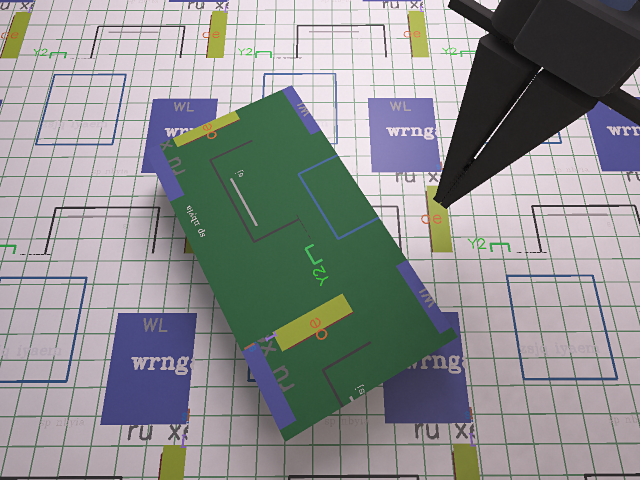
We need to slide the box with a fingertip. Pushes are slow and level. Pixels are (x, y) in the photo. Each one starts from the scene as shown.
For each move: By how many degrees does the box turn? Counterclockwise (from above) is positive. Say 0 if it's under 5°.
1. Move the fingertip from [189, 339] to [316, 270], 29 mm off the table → 28
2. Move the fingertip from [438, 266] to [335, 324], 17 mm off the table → -25
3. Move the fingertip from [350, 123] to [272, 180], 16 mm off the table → 20
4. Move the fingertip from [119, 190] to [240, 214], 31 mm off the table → -20
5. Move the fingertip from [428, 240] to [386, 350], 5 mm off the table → -18
